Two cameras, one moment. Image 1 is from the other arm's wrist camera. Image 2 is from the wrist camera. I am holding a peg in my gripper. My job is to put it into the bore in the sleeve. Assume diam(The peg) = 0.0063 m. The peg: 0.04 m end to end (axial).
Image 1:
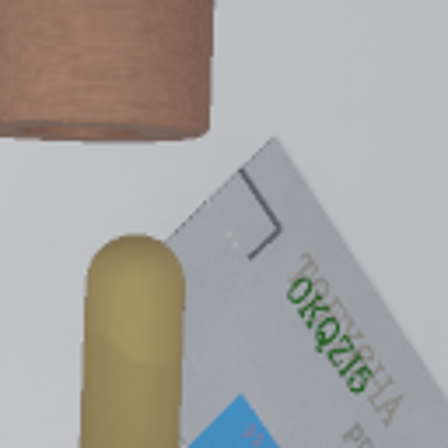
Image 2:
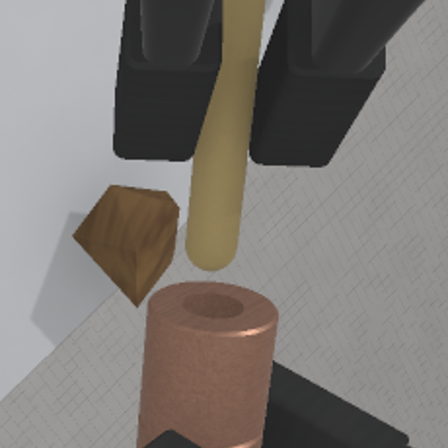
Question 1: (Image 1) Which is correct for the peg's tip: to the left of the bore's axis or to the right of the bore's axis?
Right

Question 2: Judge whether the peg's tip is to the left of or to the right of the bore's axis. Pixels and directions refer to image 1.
Right

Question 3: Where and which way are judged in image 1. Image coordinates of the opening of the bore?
(78, 132)

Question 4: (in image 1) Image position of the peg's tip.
(137, 235)

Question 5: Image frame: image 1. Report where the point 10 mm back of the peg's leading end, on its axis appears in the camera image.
(131, 393)

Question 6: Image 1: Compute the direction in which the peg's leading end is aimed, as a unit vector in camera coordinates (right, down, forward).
[0.04, -1.00, 0.02]

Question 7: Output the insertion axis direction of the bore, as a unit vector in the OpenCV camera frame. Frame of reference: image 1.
[0.04, -1.00, 0.02]

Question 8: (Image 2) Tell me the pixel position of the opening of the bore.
(213, 305)

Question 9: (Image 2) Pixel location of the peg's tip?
(208, 269)

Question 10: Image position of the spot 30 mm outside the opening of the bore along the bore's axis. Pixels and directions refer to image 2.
(238, 68)

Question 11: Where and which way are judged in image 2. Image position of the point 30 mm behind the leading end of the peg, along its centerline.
(234, 16)

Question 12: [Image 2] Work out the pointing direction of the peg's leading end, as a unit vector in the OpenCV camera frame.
[-0.03, 0.90, 0.43]

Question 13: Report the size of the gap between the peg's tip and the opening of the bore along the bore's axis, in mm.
6 mm

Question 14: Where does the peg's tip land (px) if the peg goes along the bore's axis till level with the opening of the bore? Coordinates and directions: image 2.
(203, 317)

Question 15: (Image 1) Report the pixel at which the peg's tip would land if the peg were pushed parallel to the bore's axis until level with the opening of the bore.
(140, 133)
